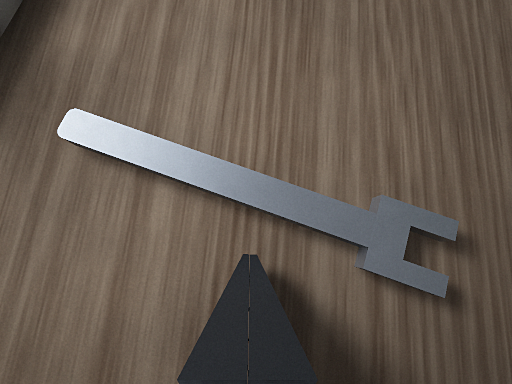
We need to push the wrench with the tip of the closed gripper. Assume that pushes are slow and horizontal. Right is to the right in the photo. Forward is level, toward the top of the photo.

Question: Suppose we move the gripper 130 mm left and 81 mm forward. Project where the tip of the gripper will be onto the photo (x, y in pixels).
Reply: (15, 109)

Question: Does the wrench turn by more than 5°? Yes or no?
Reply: No
